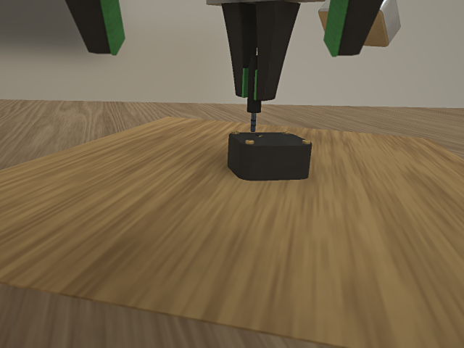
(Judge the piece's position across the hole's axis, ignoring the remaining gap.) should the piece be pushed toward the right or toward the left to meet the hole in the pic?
toward the right

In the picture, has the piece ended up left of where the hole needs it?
Yes
